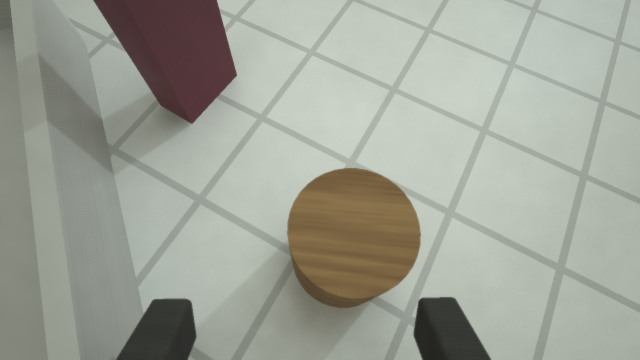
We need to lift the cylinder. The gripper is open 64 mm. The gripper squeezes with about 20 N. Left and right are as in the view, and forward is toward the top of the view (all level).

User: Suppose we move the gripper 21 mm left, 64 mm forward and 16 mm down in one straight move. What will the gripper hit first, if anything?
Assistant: The cylinder

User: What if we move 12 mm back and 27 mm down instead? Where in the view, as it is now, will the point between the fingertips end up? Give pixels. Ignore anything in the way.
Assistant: [305, 358]

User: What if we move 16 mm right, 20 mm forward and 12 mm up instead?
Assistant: [363, 241]

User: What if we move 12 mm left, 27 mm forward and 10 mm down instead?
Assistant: [273, 236]

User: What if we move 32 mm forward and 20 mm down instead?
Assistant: [307, 228]
